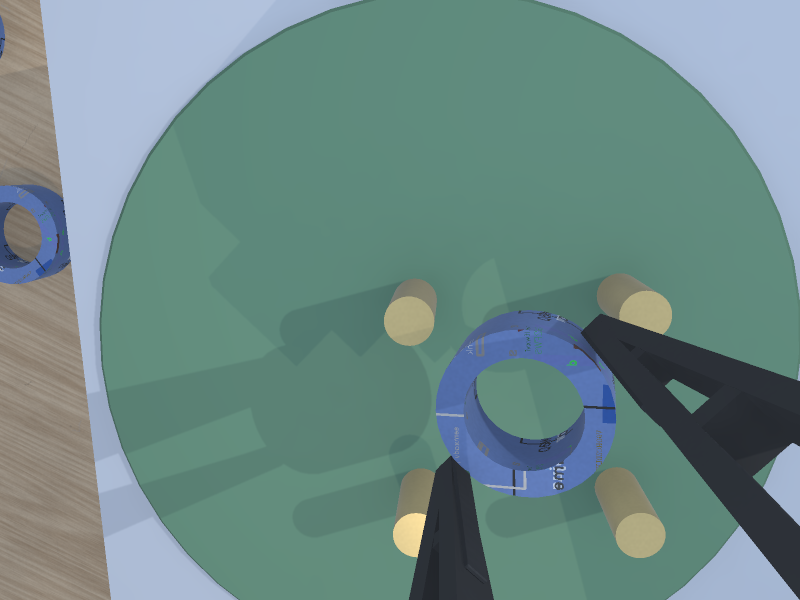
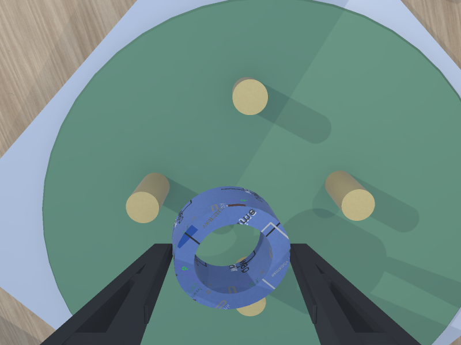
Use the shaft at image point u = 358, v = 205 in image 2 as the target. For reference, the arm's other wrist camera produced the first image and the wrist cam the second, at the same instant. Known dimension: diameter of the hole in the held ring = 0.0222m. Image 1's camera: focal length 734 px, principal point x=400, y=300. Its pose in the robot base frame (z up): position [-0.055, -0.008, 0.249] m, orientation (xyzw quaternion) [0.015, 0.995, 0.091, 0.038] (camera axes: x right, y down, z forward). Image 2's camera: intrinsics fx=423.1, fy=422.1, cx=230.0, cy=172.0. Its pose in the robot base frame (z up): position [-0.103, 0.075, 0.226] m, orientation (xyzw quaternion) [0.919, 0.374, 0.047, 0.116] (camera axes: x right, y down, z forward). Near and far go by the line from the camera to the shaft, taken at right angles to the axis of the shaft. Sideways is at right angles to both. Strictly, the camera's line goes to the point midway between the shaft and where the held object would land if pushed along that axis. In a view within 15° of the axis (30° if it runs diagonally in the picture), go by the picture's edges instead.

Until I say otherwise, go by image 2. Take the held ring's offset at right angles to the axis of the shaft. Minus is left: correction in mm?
41.9 mm
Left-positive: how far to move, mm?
-41.9 mm
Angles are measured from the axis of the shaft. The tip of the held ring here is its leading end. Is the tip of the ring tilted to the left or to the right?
The tip is tilted to the left.
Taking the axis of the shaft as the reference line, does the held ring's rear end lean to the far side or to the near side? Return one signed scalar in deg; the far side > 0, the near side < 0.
9.2
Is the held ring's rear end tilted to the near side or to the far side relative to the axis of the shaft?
Far side
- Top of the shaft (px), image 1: x=416, y=535
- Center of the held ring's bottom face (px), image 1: x=530, y=388
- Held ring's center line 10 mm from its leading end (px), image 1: x=525, y=406
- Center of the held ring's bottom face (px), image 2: x=225, y=235
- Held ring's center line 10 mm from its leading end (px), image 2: x=231, y=251
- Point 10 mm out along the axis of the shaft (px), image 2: x=368, y=216
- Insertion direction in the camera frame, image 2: [0.00, -0.25, 0.97]
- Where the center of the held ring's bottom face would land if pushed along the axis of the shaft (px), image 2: x=225, y=228
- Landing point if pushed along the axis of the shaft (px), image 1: x=528, y=380
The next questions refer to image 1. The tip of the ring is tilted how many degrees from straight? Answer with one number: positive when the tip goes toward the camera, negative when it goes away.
+2.6°
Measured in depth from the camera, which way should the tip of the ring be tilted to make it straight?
Away from the camera
